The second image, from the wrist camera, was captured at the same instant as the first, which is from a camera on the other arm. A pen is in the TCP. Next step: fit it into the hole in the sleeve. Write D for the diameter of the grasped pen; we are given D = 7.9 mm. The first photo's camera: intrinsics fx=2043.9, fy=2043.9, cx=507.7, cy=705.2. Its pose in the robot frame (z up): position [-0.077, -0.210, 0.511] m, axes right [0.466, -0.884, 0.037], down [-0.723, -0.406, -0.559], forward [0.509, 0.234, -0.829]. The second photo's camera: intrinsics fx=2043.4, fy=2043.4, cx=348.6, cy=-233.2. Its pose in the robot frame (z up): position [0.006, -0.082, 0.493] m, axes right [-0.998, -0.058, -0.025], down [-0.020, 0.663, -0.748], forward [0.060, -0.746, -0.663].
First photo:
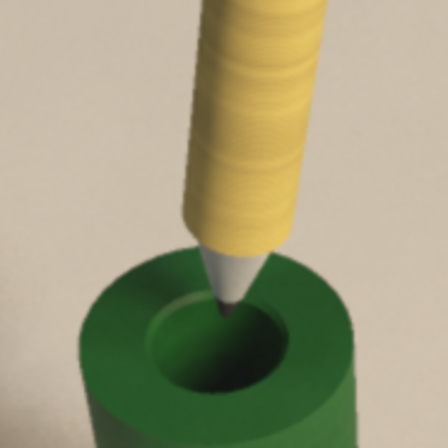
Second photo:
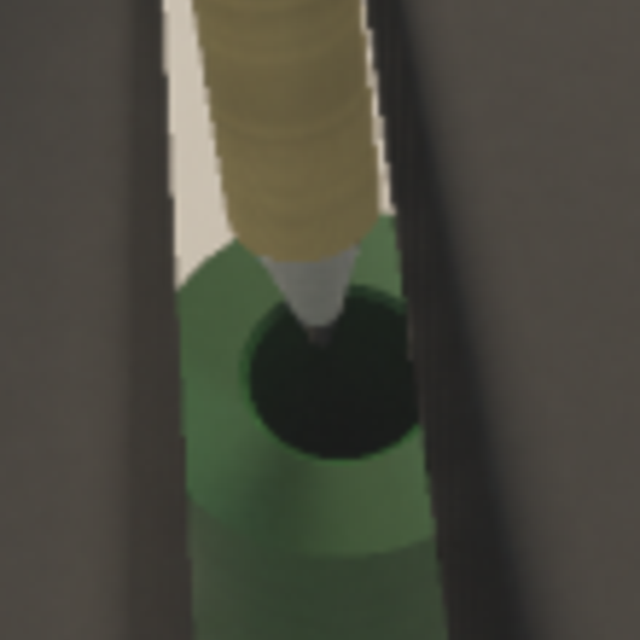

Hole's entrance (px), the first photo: (216, 340)
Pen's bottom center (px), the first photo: (225, 314)
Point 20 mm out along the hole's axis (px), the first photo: (193, 134)
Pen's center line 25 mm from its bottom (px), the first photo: (258, 49)
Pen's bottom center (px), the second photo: (322, 340)
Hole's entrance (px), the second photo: (341, 370)
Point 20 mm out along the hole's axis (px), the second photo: (329, 136)
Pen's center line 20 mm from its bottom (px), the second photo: (284, 53)
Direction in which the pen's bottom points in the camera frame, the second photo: [0.08, 0.84, 0.54]
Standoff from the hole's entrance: 2.2 mm
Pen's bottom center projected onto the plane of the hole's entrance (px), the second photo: (323, 363)
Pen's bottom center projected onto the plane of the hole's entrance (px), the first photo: (227, 334)
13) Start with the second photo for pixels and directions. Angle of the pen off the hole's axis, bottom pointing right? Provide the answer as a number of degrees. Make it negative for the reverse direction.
3
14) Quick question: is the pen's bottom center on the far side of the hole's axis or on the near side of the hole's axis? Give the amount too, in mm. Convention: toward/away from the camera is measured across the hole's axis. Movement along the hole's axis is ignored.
Far side, 0.5 mm
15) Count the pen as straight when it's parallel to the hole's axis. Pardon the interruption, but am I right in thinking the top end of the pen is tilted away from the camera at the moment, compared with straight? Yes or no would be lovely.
Yes
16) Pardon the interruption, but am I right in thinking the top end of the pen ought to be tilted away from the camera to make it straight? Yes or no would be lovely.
No
